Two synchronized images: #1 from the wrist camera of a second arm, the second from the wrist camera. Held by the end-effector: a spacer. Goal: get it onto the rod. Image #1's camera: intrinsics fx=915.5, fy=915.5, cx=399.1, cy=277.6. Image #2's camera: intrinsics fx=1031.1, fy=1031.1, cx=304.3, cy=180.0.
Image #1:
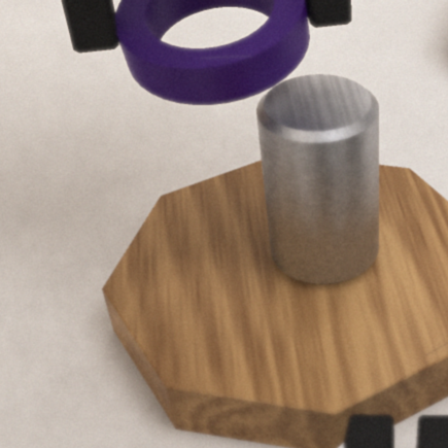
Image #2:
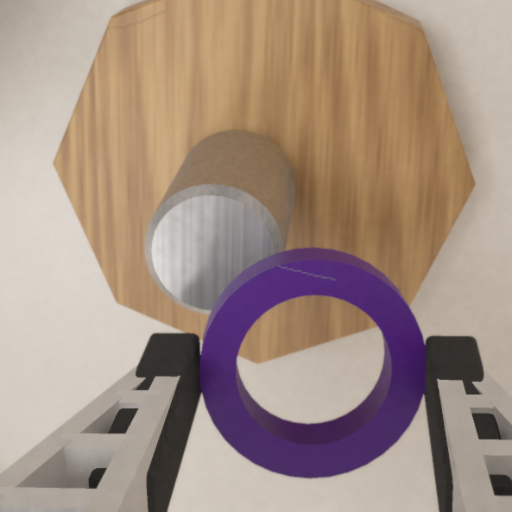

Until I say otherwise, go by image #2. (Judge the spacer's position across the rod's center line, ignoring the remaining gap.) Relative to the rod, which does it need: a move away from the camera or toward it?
toward
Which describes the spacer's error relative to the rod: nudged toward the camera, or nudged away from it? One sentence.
It's nudged away from the camera.
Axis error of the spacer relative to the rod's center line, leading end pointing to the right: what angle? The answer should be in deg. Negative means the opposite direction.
-4
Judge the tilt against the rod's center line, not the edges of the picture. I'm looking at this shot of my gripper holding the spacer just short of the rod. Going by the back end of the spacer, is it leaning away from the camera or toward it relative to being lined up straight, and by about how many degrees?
Toward the camera, 10°
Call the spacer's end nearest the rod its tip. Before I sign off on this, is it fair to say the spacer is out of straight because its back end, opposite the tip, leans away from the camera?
No
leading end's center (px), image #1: (219, 45)
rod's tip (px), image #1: (317, 101)
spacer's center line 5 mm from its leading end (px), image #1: (212, 18)
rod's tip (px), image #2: (213, 254)
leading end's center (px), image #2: (310, 352)
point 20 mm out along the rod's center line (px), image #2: (189, 319)
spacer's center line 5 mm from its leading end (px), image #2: (313, 365)
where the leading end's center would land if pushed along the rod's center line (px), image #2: (312, 336)
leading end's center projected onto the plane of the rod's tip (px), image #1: (222, 73)
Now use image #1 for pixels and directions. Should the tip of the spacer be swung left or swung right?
It should be swung left.
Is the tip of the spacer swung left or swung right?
It's swung right.
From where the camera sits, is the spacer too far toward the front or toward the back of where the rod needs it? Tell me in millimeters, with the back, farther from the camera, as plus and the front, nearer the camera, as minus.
+10.4 mm
